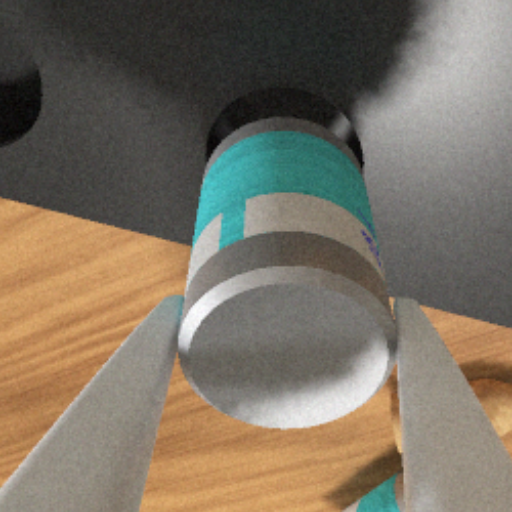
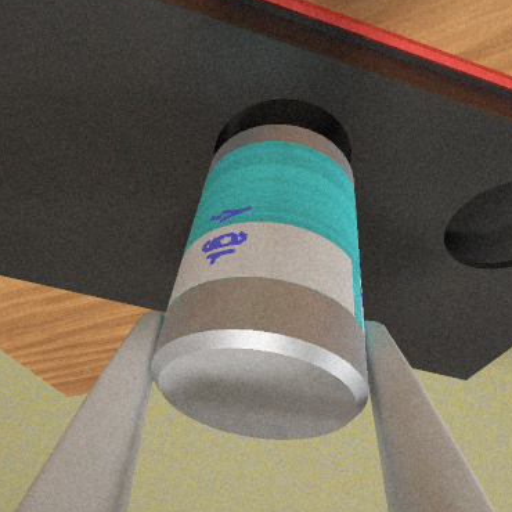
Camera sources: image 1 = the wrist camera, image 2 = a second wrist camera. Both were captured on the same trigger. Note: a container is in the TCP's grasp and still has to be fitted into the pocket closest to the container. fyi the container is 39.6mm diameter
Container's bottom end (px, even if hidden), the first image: (284, 191)
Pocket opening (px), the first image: (285, 165)
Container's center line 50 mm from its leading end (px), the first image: (288, 320)
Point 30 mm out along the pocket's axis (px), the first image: (275, 231)
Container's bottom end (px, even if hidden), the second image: (280, 181)
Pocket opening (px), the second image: (281, 160)
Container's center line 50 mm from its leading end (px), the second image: (261, 341)
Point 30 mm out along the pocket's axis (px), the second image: (284, 231)
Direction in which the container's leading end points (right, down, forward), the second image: [0.13, -0.68, 0.72]
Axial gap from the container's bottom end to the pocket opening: 11.2 mm
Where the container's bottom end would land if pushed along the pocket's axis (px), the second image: (279, 157)
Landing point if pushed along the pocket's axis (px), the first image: (287, 168)
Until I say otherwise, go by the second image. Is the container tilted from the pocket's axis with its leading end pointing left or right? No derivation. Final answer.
Right
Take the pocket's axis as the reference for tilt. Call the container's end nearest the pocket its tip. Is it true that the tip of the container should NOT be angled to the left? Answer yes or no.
no
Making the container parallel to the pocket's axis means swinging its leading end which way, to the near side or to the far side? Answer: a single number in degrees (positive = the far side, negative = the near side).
+1.3
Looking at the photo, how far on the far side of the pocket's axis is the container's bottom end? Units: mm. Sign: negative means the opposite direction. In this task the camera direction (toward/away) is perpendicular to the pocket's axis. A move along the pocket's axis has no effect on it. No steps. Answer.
-1.1
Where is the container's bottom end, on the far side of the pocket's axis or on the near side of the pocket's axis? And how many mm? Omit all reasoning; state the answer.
Near side, 1.1 mm
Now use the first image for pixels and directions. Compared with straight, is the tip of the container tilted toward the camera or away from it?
The tip is tilted 2.6° away from the camera.
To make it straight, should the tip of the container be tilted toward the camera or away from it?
The tip should be tilted 2.6° toward the camera.
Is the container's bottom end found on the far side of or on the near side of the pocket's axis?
Far side
